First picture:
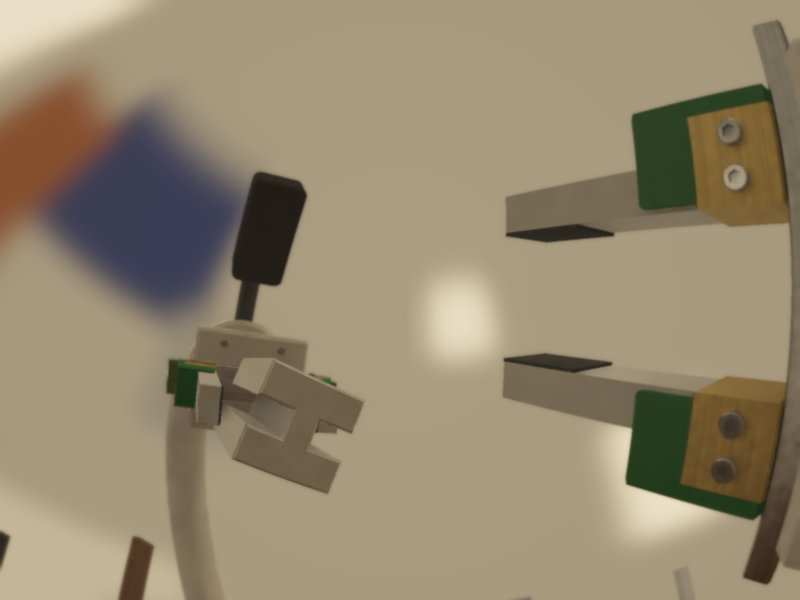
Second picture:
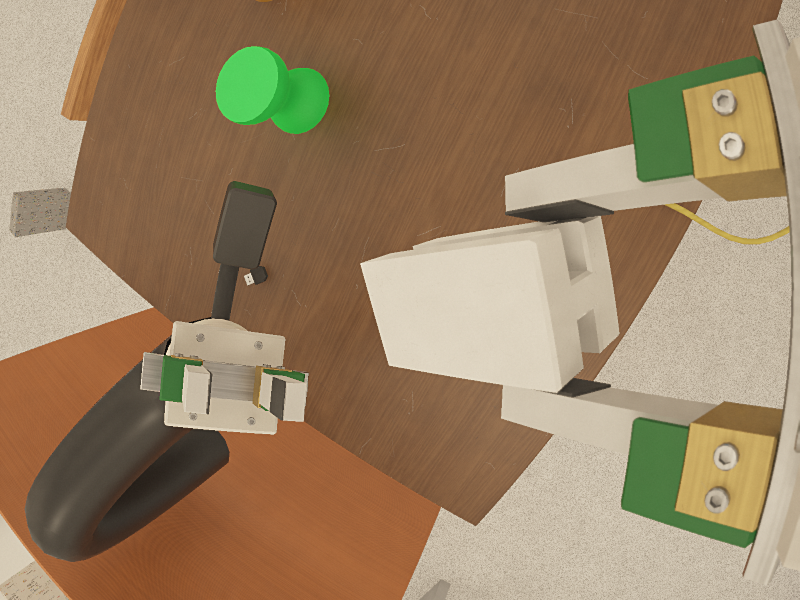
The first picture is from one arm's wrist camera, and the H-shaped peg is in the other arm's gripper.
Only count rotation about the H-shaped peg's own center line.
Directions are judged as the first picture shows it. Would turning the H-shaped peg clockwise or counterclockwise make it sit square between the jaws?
counterclockwise
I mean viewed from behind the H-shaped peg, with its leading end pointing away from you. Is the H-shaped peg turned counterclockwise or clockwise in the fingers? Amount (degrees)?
counterclockwise, 18.5 degrees
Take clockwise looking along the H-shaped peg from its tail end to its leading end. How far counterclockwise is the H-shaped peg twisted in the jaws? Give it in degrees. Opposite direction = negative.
18.5
